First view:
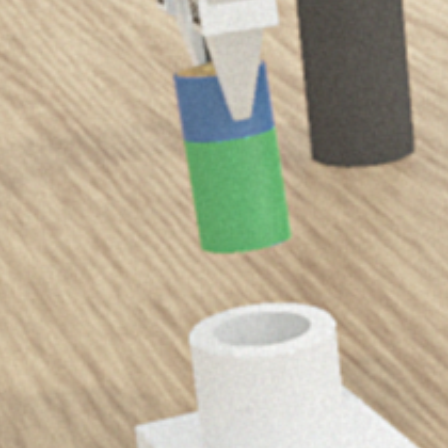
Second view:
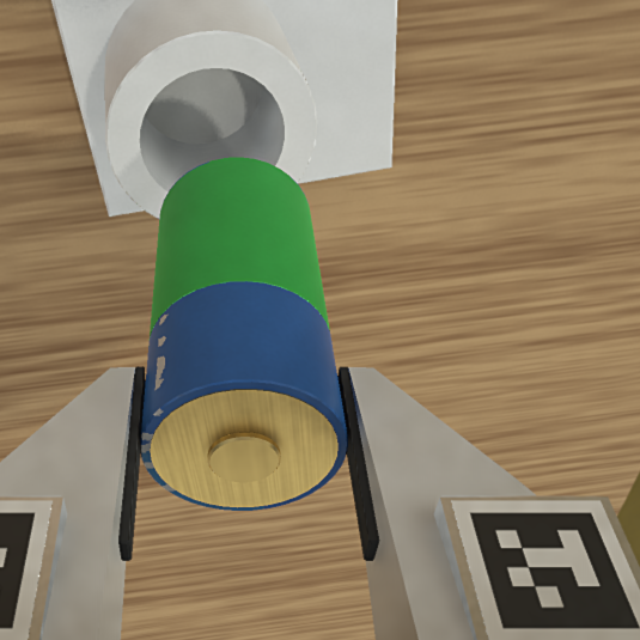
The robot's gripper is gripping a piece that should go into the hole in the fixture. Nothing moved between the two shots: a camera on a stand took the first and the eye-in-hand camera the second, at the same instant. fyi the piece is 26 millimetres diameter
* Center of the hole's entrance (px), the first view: (262, 328)
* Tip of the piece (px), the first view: (246, 242)
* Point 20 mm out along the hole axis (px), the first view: (254, 263)
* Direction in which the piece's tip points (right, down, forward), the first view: [0.12, 0.94, 0.31]
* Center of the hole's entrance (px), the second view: (212, 140)
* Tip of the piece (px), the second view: (234, 223)
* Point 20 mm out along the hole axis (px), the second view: (224, 193)
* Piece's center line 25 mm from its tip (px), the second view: (238, 320)
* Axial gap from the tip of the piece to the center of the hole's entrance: 27 mm
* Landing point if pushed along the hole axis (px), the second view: (217, 149)
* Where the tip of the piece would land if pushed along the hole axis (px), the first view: (256, 330)
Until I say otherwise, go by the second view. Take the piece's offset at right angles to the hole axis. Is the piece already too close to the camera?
No
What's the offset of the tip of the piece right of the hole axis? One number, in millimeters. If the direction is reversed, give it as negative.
0
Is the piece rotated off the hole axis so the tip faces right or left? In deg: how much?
Right, 6.3 degrees
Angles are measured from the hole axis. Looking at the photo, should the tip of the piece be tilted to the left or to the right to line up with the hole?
To the left.
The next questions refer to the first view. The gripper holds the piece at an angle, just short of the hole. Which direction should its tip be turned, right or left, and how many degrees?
Left, 2.6 degrees
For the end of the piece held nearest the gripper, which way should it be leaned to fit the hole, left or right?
right
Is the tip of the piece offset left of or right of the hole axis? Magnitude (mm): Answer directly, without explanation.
Left, 2 mm
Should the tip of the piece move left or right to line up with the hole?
Right
